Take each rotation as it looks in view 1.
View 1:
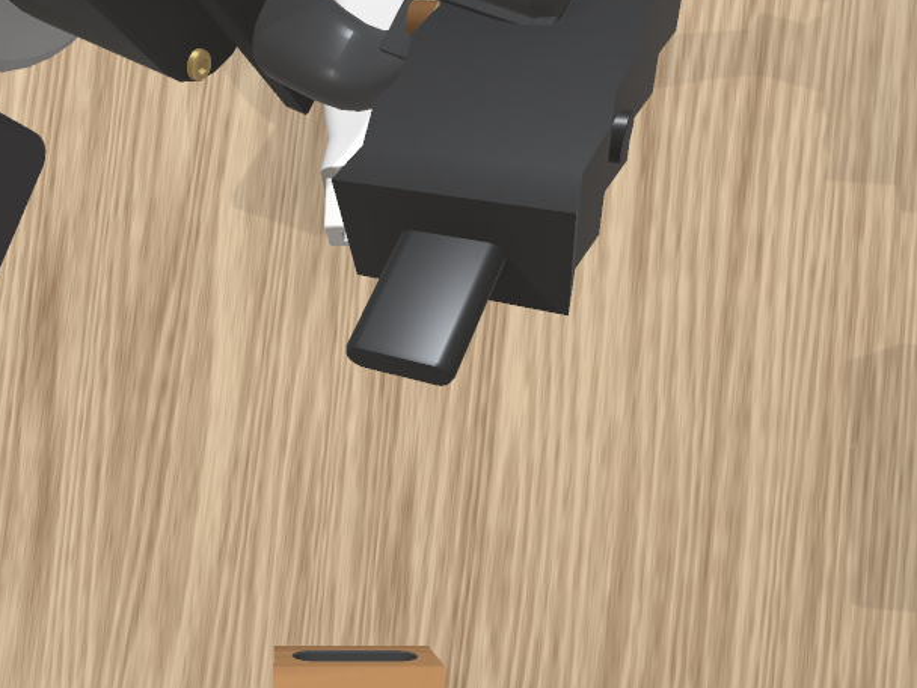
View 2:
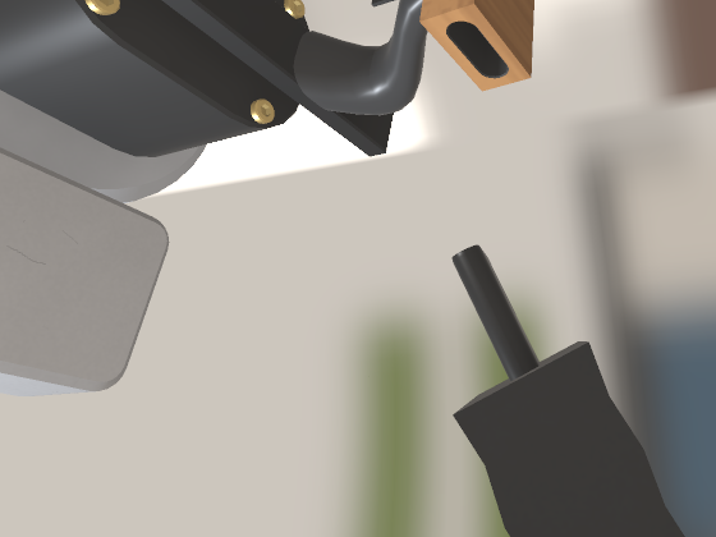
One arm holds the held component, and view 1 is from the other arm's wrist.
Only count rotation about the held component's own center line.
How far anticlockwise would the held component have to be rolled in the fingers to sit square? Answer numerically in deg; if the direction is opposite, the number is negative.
-4
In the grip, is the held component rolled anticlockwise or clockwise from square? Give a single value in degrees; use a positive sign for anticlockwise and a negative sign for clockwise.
4
